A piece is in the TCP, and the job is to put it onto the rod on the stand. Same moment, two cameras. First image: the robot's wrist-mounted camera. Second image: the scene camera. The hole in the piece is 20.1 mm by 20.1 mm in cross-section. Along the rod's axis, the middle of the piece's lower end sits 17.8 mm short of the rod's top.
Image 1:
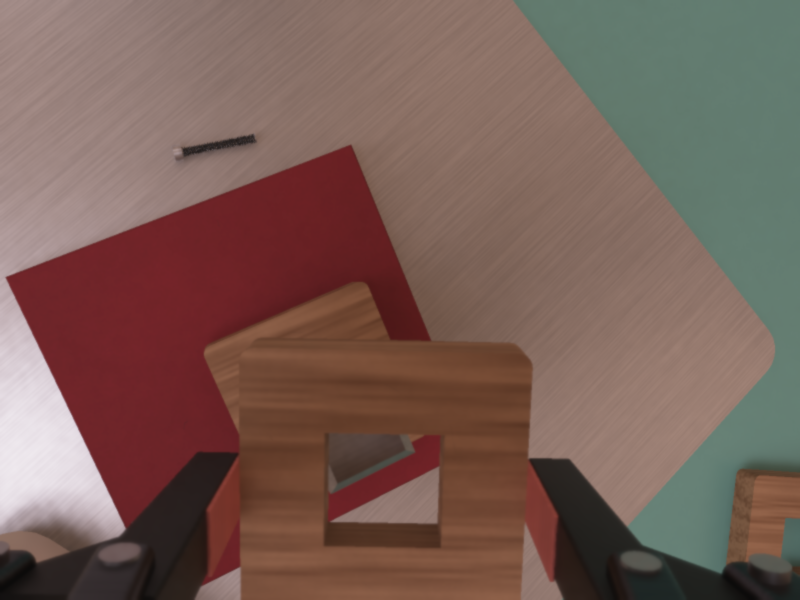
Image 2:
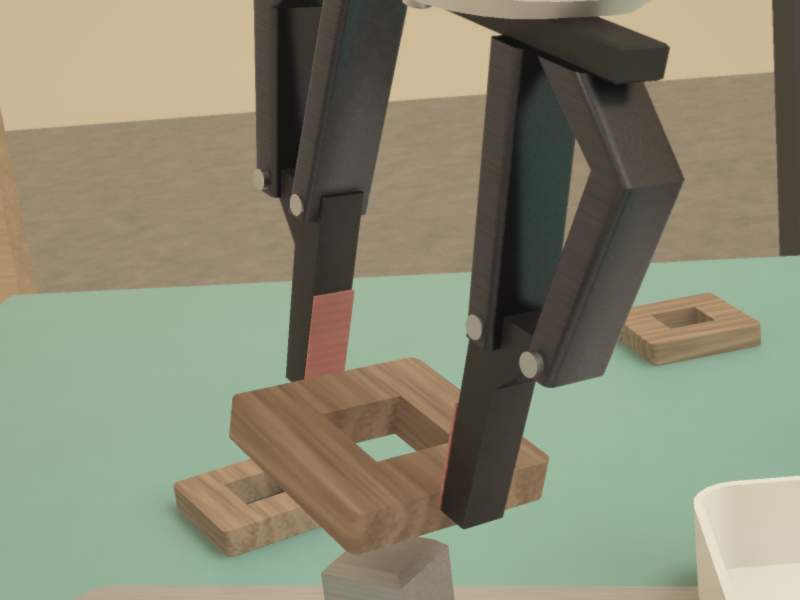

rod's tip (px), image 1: [357, 432]
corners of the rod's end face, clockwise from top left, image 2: [332, 561], [372, 528], [434, 539], [396, 574]
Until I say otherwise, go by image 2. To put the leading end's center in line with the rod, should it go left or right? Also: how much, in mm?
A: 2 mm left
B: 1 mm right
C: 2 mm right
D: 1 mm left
A
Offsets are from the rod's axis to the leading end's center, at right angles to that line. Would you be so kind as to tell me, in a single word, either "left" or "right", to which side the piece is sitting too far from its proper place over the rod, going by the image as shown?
right
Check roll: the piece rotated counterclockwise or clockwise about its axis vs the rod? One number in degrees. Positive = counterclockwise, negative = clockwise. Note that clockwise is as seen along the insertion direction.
-23
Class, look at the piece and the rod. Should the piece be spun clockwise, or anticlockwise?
anticlockwise
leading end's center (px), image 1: [383, 470]
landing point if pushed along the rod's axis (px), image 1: [364, 448]
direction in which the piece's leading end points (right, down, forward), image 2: [-0.13, 0.90, 0.41]
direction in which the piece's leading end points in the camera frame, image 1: [-0.01, -0.14, 0.99]
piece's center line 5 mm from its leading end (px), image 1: [383, 481]
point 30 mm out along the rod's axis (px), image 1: [392, 469]
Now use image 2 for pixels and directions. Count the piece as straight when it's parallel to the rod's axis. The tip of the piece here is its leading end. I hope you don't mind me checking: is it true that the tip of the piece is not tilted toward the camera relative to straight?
Yes
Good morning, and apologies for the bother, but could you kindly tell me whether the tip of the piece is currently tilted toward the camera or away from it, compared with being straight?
Away
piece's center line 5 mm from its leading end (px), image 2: [386, 445]
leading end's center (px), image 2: [383, 466]
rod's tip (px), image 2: [384, 550]
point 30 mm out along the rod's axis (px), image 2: [367, 418]
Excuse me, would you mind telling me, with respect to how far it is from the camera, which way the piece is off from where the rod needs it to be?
Too far from the camera
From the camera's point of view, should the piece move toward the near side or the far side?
Toward the near side.
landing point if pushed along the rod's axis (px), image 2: [393, 542]
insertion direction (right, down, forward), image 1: [-0.25, -0.02, 0.97]
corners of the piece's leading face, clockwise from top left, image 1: [249, 336], [523, 342], [510, 596], [251, 592]
